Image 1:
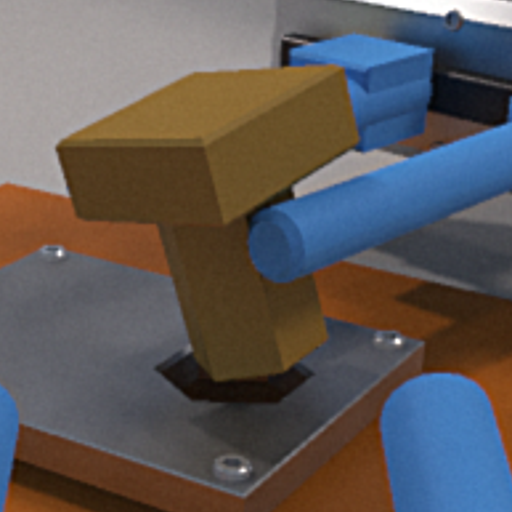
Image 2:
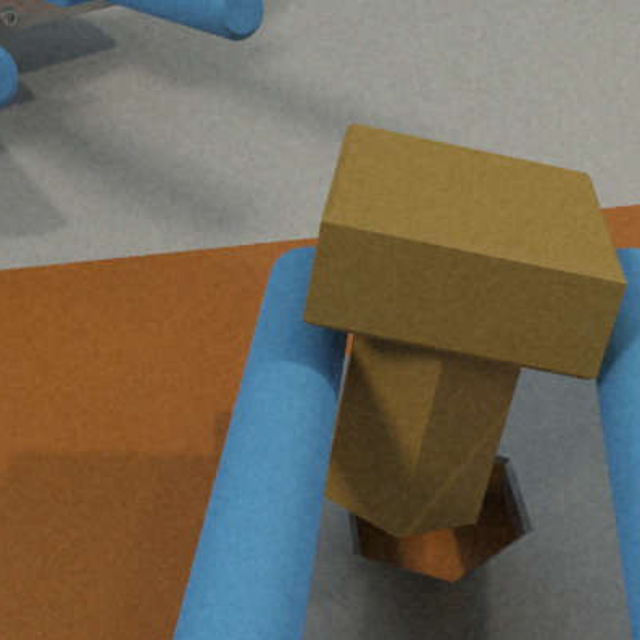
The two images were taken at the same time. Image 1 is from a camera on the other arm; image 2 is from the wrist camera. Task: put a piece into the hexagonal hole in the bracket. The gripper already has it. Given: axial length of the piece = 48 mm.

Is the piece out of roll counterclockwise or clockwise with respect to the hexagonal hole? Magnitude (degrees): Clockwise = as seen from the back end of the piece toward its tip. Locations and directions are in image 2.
clockwise, 11 degrees
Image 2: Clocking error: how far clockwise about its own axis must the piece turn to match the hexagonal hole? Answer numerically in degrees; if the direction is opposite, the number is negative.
-11
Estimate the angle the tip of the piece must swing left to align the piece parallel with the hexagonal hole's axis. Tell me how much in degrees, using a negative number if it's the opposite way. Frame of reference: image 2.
-13
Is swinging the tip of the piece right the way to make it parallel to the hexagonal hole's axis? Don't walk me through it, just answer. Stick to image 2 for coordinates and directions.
yes
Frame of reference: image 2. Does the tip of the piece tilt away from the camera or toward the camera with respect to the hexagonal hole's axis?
toward
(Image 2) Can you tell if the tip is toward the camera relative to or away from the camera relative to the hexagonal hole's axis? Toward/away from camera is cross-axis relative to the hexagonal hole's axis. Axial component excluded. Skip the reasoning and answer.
toward
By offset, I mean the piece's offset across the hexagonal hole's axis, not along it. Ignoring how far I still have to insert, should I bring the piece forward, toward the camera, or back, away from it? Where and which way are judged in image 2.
I should bring it back.
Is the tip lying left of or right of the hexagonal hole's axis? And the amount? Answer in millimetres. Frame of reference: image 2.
left, 5.3 mm
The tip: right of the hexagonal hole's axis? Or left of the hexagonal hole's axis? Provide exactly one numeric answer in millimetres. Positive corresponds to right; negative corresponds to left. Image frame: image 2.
-5.3
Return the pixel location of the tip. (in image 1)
(261, 351)
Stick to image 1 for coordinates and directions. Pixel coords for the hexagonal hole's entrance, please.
(234, 371)
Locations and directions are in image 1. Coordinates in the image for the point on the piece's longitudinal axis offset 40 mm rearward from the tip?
(208, 147)
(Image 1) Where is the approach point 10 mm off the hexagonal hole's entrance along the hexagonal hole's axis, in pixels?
(236, 322)
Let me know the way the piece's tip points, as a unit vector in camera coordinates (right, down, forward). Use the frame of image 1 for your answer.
[0.26, 0.87, 0.42]
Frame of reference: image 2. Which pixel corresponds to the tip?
(400, 486)
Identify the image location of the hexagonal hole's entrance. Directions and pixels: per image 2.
(435, 504)
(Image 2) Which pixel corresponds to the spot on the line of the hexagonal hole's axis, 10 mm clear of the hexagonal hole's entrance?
(435, 456)
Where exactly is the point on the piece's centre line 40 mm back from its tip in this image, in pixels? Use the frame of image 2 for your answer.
(460, 245)
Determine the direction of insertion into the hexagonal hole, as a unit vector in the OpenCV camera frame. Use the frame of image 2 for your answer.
[0.01, 0.82, 0.57]
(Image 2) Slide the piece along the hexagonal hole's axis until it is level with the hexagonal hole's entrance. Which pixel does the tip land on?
(401, 511)
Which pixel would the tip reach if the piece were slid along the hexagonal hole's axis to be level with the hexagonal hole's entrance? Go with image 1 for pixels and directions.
(259, 377)
